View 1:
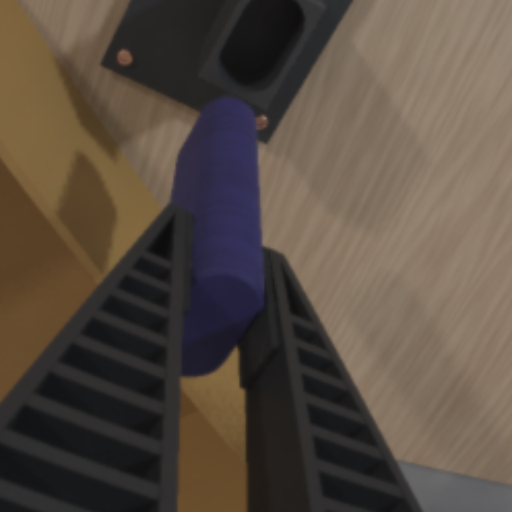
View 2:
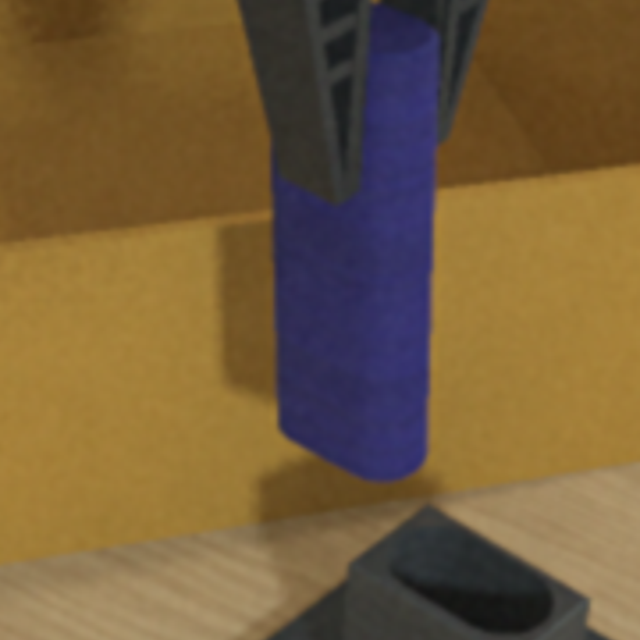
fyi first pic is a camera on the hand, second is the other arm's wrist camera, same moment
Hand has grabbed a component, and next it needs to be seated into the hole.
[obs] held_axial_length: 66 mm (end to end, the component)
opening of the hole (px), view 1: [261, 43]
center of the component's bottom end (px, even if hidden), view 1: [215, 141]
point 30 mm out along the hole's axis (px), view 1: [268, 82]
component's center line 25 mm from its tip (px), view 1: [212, 196]
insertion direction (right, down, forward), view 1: [0.01, -0.51, 0.86]
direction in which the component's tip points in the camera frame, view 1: [0.03, -0.56, 0.83]
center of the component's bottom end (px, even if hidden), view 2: [351, 442]
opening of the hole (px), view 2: [469, 579]
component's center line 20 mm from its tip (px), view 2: [351, 325]
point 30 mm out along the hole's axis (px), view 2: [489, 411]
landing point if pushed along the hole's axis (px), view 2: [347, 505]
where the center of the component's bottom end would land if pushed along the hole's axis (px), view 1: [216, 122]
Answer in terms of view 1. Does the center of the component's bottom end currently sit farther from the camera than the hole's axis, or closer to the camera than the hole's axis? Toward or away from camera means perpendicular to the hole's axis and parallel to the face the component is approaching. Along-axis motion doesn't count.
farther
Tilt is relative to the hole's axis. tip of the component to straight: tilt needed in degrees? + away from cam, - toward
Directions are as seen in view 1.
+3.3°
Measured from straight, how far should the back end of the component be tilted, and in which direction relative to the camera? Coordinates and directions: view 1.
3.3°, toward the camera
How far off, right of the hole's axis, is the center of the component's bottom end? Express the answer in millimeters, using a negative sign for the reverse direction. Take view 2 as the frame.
-18.4
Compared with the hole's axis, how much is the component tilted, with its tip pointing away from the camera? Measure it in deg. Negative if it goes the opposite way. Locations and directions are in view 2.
-1.5
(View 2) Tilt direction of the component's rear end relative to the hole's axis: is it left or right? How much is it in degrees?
3.2° left
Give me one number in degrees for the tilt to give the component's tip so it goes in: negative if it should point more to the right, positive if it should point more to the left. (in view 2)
+3.2°
